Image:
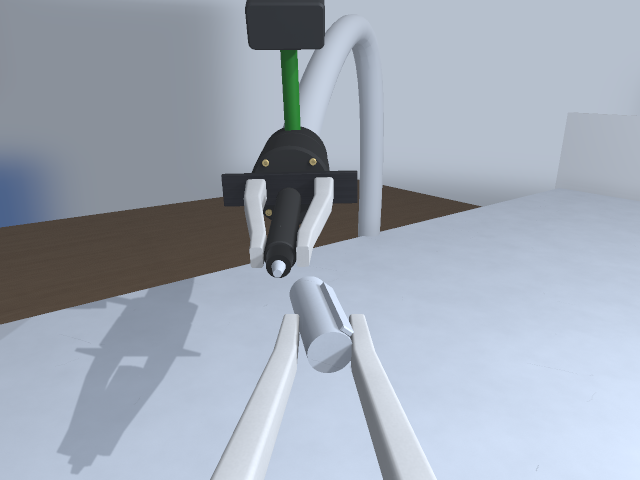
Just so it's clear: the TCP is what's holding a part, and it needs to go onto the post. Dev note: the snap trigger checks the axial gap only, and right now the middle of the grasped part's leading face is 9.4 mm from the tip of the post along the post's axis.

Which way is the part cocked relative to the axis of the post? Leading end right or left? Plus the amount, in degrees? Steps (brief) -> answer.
Leading end at (308, 293)
30 mm back along its center line: (321, 327)
If it were straight, that would be at (307, 329)
The difference has a component of 13.2 px right
At about 2.57 px/mm, that's 13.2 / 2.57 = 5.1 mm
Its back end leans asin(5.1 / 30) = 10° that way, so its leading end points left
Final answer: 10 degrees left
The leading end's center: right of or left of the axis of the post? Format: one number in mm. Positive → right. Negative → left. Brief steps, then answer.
Leading end at (308, 293), post at (277, 273)
Gap along the axis ≈ 9.4 mm
Pushed straight on, it lands at (308, 283)
Its miss has a component of 31.7 px right
Scale that way ≈ 2.17 px/mm
Offset = 31.7 / 2.17 = 14.6 mm
Final answer: 14.6
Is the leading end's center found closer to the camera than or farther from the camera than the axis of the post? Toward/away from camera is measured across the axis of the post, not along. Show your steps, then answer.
Leading end at (308, 293), post at (277, 273)
Gap along the axis ≈ 9.4 mm
Pushed straight on, it lands at (308, 283)
Its miss has a component of 7.5 px farther from the camera
Scale that way ≈ 1.95 px/mm
Offset = 7.5 / 1.95 = 3.8 mm
Final answer: Farther
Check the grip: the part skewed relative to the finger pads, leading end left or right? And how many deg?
11 degrees left
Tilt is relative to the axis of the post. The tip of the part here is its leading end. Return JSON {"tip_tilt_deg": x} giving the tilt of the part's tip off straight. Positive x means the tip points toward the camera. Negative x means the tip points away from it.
{"tip_tilt_deg": -2}
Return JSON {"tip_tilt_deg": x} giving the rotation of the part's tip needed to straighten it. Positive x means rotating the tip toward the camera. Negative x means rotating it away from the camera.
{"tip_tilt_deg": 2}
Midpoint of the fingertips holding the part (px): (324, 325)
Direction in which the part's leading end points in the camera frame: [-0.19, -0.34, 0.92]
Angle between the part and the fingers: 12 degrees
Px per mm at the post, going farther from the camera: 2.0
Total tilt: 10 degrees
